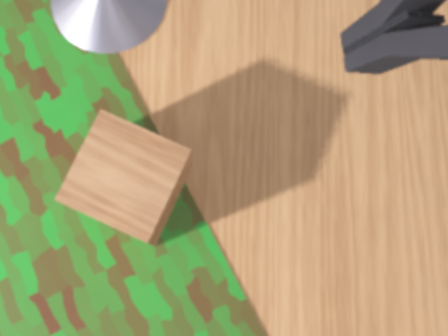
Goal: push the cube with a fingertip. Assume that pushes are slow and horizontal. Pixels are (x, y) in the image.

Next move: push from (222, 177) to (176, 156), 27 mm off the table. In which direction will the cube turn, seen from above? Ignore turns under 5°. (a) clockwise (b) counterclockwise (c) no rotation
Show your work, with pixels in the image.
In the image, it goes mostly left.
The center of mass is at (129, 181).
The push's line passes above the center of mass.
Pushing left, above the center of mass, turns it counterclockwise.
Answer: b
